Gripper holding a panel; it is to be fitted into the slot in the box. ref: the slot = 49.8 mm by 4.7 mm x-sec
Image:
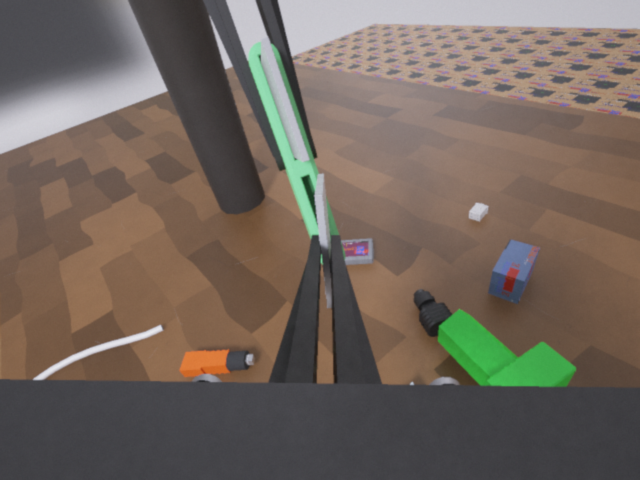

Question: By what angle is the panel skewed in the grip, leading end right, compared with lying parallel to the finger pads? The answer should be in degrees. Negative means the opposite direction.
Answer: 0.0

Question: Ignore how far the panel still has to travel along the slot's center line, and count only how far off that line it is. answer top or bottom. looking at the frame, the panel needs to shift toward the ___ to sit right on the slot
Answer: bottom

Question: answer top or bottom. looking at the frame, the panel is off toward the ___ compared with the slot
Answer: top

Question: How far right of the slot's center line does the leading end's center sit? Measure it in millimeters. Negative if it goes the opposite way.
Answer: 2.3

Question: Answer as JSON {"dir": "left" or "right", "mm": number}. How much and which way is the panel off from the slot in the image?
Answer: {"dir": "right", "mm": 2.3}

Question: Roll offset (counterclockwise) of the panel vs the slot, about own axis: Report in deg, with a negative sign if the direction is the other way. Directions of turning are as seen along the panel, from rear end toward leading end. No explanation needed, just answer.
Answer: -12.4

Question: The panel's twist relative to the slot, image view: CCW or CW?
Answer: CW

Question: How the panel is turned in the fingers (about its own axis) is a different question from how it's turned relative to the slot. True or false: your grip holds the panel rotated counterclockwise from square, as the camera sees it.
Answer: True

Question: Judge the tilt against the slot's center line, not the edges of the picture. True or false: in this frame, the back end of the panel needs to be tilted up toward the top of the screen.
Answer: True
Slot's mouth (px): [320, 220]
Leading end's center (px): [325, 219]
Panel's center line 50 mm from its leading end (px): [325, 254]
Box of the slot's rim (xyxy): [301, 174, 338, 262]
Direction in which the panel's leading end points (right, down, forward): [0.02, -0.34, 0.94]
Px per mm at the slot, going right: 1.9
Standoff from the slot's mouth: 1.3 mm
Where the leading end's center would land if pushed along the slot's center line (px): [325, 218]
